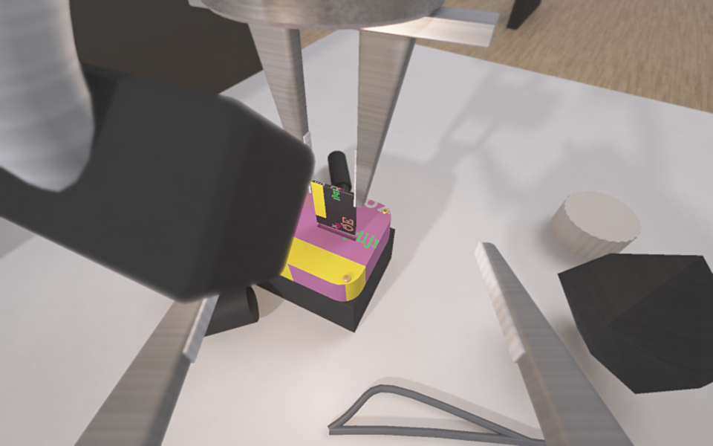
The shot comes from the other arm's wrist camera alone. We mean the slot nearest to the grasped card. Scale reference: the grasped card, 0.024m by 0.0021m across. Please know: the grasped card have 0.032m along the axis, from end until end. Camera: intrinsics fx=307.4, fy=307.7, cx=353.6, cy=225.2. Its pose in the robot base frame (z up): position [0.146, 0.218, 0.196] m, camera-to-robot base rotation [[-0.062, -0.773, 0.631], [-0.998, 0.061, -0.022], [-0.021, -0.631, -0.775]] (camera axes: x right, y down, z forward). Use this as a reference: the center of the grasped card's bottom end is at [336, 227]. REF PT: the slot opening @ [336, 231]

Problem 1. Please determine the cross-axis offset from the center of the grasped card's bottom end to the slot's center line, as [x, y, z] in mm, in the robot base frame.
[-1.0, -0.1, 0.0]

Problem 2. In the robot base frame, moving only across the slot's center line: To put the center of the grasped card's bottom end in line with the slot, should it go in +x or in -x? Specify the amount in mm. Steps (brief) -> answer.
Move right ≈ 0.0 mm, along [0.06, -1.00, 0.00]
Move away from the camera ≈ -1.0 mm, along [1.00, 0.06, 0.00]
x: 0.0 × 0.06 + -1.0 × 1.0 = -1.0 mm
=> -x, 1.0 mm

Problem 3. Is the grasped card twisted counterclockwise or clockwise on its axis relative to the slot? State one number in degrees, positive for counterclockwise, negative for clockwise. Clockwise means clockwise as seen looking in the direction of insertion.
3

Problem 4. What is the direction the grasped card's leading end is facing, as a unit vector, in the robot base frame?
[0.01, 0.02, -1.00]

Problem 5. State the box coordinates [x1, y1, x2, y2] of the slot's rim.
[316, 222, 357, 241]

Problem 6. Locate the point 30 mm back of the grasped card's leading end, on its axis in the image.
[333, 190]

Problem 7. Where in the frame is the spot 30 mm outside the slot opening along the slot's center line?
[332, 195]

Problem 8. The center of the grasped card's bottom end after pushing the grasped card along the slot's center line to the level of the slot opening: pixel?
[336, 230]

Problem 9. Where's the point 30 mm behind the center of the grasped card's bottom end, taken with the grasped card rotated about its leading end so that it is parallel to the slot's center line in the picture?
[332, 189]
